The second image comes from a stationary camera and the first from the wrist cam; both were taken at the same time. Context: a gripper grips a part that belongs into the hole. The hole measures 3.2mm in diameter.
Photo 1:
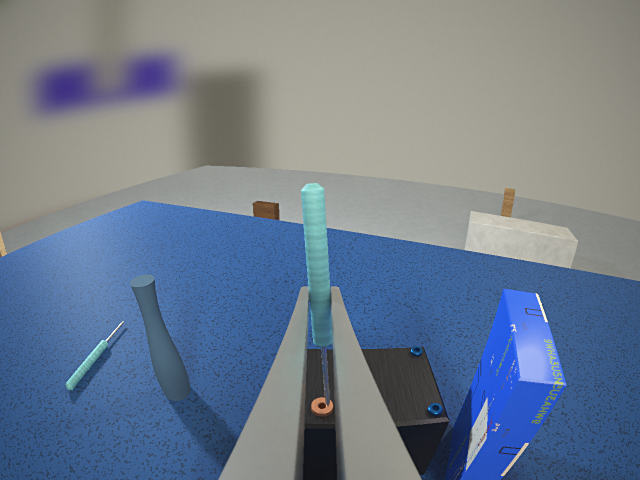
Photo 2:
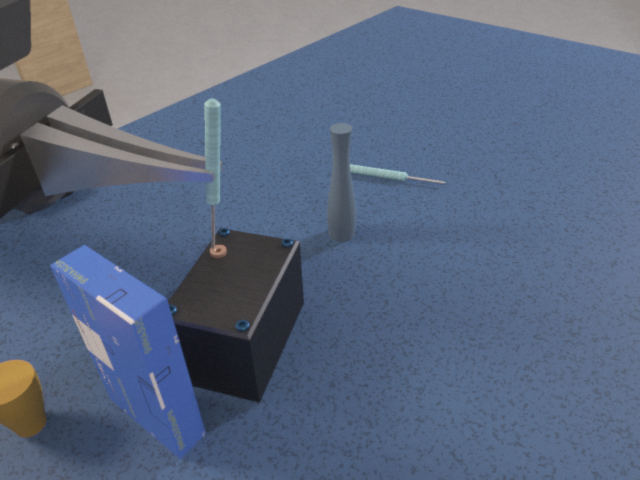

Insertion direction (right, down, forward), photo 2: [0.03, 0.78, 0.63]
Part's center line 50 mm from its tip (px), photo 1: (319, 295)
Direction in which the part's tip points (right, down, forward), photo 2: [-0.11, 0.79, 0.60]
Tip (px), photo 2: (213, 250)
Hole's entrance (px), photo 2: (218, 249)
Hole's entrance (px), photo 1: (322, 405)
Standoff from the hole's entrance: 1.1 mm
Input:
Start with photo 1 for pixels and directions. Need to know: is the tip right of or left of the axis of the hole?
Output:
Right
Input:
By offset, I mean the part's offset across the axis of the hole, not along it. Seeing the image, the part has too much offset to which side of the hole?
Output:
The right
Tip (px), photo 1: (327, 407)
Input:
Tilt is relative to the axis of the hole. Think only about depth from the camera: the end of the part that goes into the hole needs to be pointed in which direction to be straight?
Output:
Away from the camera
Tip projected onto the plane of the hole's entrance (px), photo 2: (213, 252)
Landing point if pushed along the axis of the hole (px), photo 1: (327, 408)
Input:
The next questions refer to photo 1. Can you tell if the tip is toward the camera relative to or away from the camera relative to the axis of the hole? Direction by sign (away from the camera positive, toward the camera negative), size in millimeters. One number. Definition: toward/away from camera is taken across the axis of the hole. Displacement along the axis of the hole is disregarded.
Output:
-1.7
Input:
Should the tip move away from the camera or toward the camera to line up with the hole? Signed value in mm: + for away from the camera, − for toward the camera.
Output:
1.7
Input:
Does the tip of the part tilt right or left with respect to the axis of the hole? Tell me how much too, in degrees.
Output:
Right, 4 degrees
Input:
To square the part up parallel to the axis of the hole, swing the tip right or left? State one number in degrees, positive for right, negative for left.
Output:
-4
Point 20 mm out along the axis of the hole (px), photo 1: (322, 371)
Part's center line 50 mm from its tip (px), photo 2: (212, 170)
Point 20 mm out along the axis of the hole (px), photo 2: (212, 220)
